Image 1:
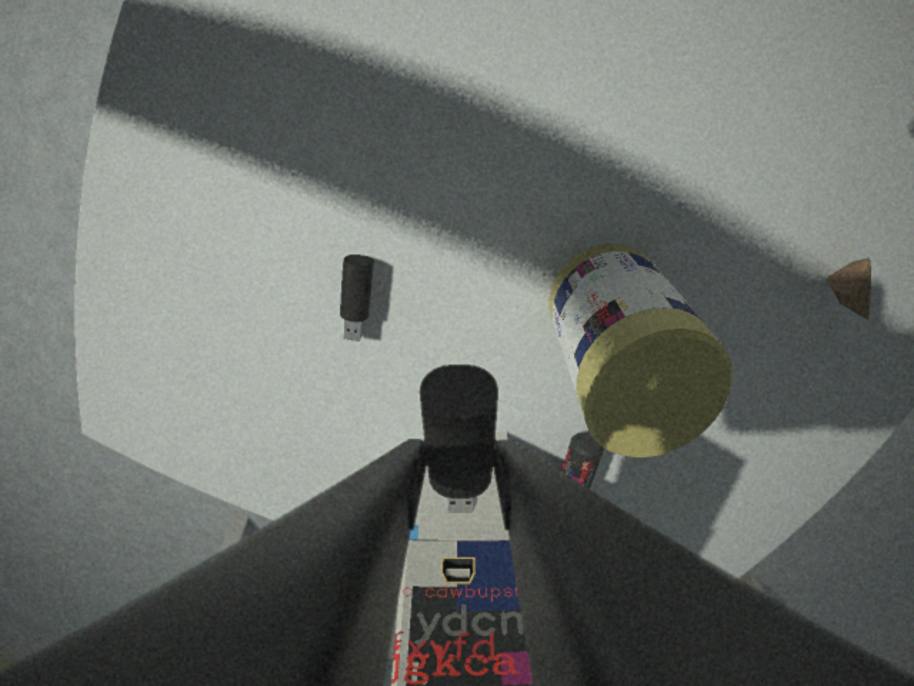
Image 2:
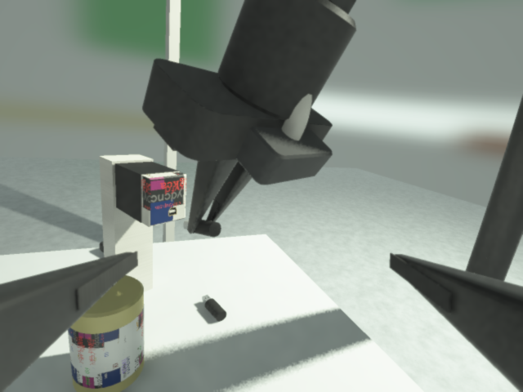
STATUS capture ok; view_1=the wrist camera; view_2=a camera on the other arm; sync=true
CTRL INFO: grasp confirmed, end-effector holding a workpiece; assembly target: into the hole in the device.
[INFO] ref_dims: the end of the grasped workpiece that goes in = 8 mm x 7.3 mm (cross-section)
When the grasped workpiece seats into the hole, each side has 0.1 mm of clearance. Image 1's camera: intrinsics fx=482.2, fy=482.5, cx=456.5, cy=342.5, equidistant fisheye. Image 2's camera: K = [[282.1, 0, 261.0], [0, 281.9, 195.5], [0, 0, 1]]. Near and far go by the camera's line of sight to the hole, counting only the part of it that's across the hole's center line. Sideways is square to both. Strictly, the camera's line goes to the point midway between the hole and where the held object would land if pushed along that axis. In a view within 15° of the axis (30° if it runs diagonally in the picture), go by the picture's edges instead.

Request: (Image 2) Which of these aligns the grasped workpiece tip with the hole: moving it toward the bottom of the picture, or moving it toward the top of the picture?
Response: up
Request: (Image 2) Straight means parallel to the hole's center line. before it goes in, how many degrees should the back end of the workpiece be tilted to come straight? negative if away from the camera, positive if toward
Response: -6°
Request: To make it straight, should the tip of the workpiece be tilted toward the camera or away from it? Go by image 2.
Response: The tip should be tilted 6° toward the camera.
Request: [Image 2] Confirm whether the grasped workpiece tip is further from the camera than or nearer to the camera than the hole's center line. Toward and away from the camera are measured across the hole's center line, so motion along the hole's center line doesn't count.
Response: further
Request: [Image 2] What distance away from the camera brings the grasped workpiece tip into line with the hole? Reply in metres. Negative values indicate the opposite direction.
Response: -0.0025
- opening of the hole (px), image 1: [458, 570]
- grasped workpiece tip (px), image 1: [460, 500]
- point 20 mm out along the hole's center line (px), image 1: [458, 527]
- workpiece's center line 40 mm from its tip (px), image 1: [458, 392]
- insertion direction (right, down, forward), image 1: [0.00, 0.85, 0.52]
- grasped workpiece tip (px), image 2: [186, 224]
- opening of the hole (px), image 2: [172, 211]
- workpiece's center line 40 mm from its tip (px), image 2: [214, 229]
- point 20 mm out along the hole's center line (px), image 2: [184, 217]
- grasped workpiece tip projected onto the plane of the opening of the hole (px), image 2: [172, 216]
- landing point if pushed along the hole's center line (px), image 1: [460, 554]
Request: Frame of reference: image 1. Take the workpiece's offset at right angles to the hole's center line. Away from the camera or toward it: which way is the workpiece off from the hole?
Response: away
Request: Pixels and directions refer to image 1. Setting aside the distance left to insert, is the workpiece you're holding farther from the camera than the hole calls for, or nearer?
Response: Farther
